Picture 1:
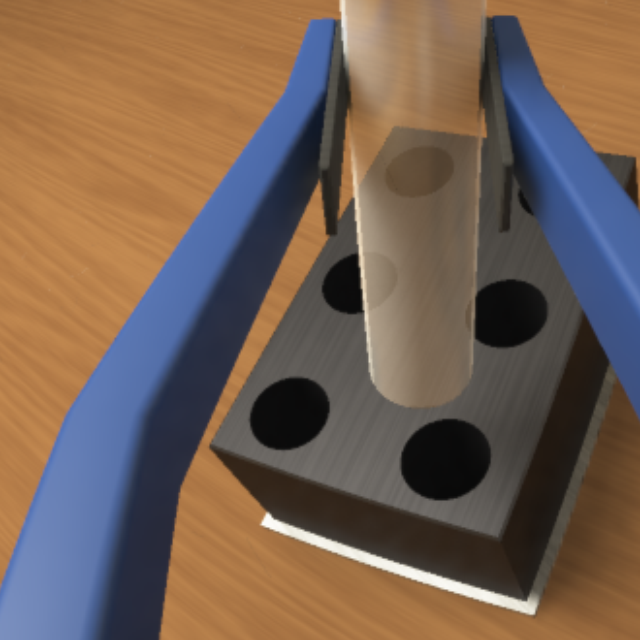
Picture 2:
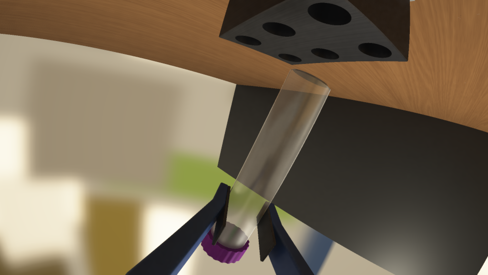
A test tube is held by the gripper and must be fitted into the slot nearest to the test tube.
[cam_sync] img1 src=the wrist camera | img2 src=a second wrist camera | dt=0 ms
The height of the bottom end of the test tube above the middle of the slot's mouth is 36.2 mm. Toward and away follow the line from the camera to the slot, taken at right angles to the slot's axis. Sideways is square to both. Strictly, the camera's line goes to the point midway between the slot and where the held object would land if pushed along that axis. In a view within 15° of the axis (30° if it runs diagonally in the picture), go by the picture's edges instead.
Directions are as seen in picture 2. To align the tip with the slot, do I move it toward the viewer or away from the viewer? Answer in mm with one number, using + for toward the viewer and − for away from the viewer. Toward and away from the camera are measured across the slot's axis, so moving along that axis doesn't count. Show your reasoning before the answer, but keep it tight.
Picture 2: tip at (311, 78), slot at (329, 14)
Picture 1: tip at (421, 369), slot at (445, 458)
Let g be the gap along the axis, d the offset away from picture 2's camera, and s the offset to the right in picture 2
s ≈ -3.3 mm
In picture 2 it looks 33.4 mm out along the axis: 0.87 g + 0.49 d + 0.01 s = 33.4
In picture 1 it looks 20.5 mm out along the axis: 0.48 g + 0.88 d + 0.02 s = 20.5
Solving: g = 36.5 mm, d = 3.5 mm
Final answer: 3.5
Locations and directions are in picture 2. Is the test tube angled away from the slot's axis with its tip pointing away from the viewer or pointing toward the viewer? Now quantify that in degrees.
1° toward
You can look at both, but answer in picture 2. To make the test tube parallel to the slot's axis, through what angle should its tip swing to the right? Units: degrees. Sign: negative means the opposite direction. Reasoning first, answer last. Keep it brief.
Tip at (311, 78)
50 mm back along its center line: (267, 164)
If it were straight, that would be at (286, 173)
The difference has a component of 21.1 px to the left
At about 1.9 px/mm, that's 21.1 / 1.9 = 11.1 mm
Its tail end leans asin(11.1 / 50) = 13° that way, so its tip points to the right
Final answer: -13
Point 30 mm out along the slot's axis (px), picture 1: (419, 401)
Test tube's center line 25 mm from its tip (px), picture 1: (419, 295)
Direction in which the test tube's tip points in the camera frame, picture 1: [-0.01, 0.80, 0.60]
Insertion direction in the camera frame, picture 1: [0.19, 0.72, 0.66]
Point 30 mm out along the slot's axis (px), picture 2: (320, 66)
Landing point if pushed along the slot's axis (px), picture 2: (322, 16)
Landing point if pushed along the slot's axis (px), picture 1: (452, 442)
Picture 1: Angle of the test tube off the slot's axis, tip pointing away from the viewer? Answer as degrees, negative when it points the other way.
-1
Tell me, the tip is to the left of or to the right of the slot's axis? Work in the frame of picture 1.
Right
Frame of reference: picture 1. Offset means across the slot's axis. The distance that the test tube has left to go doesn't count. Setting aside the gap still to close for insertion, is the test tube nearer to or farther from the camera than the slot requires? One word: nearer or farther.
farther
